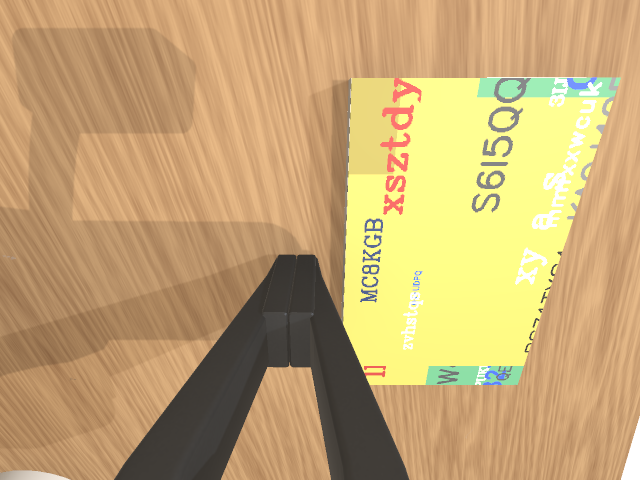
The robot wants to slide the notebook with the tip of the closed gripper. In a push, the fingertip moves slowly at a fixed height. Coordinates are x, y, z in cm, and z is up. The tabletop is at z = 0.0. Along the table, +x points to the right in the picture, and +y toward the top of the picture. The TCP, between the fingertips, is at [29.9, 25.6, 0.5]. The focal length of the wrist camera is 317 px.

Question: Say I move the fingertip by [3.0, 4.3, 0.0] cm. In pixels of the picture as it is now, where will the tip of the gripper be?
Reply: [370, 182]

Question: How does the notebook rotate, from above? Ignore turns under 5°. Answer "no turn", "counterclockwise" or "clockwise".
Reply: clockwise

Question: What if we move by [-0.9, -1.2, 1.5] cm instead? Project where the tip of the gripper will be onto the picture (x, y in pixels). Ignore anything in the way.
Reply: [275, 319]
